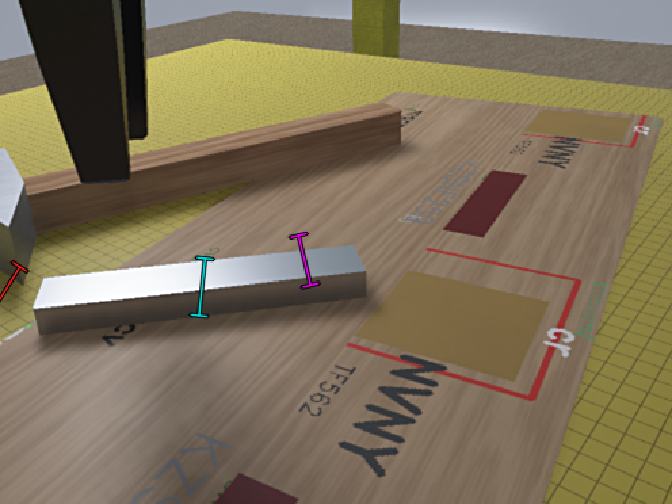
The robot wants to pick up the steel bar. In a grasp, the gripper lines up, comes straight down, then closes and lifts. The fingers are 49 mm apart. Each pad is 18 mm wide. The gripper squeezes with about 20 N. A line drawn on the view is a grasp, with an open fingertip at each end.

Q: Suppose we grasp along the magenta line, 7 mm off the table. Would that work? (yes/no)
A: no
